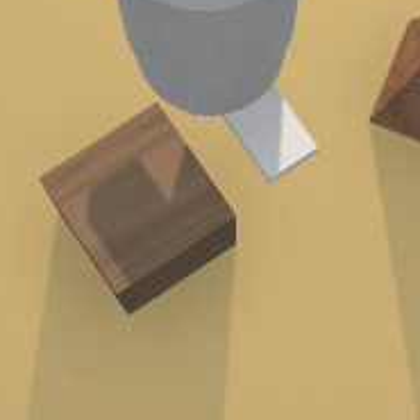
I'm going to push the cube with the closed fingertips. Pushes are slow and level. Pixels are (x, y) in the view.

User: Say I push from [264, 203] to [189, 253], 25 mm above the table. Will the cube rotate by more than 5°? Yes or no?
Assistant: Yes
